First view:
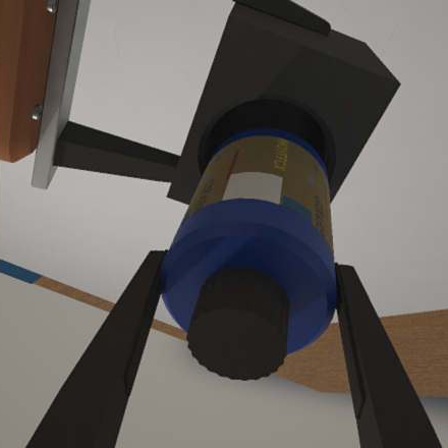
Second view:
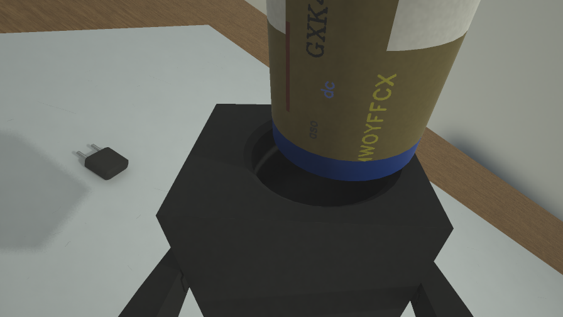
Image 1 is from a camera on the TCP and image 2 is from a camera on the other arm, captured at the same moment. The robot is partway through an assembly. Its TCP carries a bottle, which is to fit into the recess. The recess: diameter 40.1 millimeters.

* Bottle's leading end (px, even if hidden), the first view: (266, 182)
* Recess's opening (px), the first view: (265, 161)
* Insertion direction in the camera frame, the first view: [0.09, -0.50, 0.86]
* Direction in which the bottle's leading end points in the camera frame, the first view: [0.17, -0.48, 0.86]
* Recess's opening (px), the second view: (320, 148)
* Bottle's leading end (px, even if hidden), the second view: (341, 134)
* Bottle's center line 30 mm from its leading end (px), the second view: (360, 21)
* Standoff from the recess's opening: 3.0 mm
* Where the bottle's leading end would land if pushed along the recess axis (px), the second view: (339, 143)
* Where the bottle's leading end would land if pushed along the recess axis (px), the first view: (266, 178)
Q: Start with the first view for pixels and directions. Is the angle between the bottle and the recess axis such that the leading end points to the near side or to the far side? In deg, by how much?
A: Far side, 1 deg
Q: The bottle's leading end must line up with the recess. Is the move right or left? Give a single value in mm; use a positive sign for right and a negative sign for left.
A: -0.3
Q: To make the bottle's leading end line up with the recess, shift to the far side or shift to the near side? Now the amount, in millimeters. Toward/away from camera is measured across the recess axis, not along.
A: Near side, 6.2 mm
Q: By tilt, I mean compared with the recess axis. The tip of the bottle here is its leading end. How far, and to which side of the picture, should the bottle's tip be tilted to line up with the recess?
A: 5° to the left
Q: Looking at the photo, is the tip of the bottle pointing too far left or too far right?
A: It's pointing too far right.
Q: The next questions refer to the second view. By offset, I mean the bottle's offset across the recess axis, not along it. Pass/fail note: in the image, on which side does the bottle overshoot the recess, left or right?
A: Right
